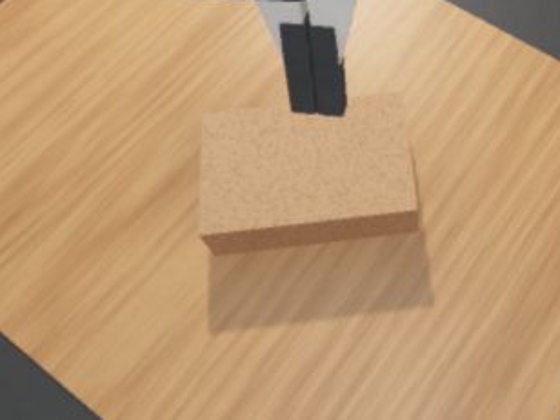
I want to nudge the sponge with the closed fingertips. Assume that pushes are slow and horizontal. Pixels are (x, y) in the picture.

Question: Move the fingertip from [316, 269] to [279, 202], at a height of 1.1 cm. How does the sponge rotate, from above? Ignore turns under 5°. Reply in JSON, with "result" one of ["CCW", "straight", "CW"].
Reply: {"result": "CW"}
